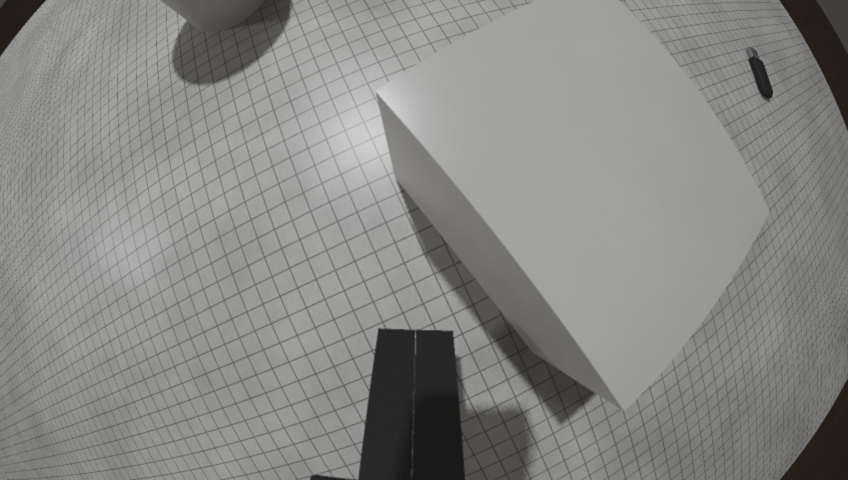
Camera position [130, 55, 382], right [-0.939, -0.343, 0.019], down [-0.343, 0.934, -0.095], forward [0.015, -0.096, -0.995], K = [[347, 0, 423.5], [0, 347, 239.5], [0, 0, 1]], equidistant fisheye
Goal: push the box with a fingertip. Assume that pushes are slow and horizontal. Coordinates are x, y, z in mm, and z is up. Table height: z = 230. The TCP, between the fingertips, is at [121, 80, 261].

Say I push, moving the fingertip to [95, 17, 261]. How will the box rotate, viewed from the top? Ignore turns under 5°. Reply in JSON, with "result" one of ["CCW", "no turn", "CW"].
{"result": "no turn"}
